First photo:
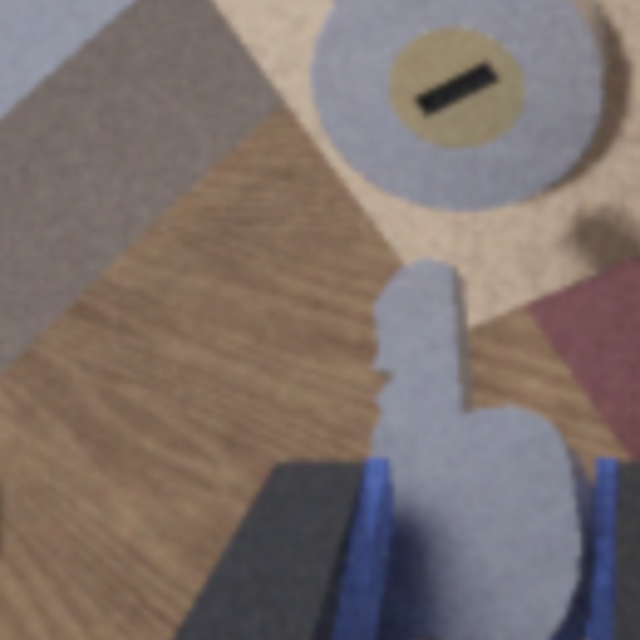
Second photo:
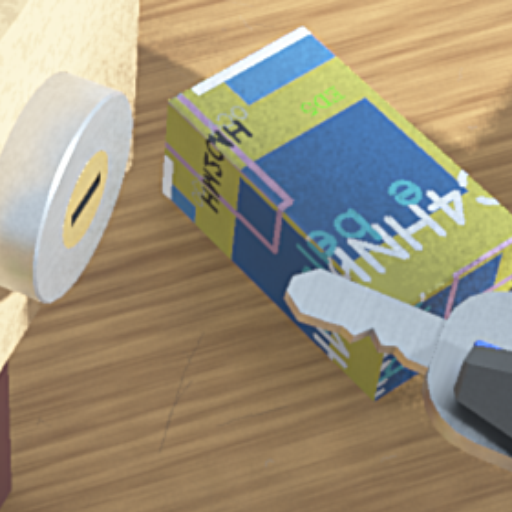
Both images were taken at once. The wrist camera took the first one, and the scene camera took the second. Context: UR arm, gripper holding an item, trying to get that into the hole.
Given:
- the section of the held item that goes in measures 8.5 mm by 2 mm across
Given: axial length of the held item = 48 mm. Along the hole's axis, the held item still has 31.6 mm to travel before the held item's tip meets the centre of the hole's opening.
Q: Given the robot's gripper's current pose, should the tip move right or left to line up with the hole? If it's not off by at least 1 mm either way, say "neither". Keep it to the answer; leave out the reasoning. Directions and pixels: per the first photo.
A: neither
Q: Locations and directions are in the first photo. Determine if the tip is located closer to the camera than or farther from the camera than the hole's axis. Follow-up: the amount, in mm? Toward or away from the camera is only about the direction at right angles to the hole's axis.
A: 1 mm farther
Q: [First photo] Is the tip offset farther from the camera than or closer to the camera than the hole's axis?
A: farther
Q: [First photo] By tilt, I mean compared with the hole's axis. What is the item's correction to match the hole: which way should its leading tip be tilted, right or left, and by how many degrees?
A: Right, 9 degrees
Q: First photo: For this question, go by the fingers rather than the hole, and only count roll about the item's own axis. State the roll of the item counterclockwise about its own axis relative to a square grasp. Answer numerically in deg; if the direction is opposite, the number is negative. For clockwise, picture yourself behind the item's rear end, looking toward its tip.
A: 29
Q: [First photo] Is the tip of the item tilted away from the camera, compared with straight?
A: No
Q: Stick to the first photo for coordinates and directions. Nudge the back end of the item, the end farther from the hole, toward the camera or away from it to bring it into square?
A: Toward the camera
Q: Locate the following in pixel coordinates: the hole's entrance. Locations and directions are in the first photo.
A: [456, 89]
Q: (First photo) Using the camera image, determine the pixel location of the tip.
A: [416, 271]
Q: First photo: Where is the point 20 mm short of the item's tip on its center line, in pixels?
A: [422, 434]
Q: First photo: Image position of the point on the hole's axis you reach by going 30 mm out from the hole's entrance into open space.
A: [421, 248]
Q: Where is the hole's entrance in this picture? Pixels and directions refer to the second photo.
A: [85, 199]
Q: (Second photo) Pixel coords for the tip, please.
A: [288, 287]
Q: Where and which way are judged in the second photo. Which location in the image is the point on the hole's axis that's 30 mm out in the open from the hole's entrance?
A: [281, 273]
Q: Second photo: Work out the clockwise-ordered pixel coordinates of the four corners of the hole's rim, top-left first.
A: [100, 170], [99, 183], [70, 228], [70, 215]
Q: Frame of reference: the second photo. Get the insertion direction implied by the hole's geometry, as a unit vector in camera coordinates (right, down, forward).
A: [-0.89, -0.38, 0.24]
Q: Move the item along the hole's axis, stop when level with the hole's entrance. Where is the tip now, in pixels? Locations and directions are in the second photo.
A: [82, 208]
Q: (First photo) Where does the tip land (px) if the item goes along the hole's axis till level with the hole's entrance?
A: [453, 100]
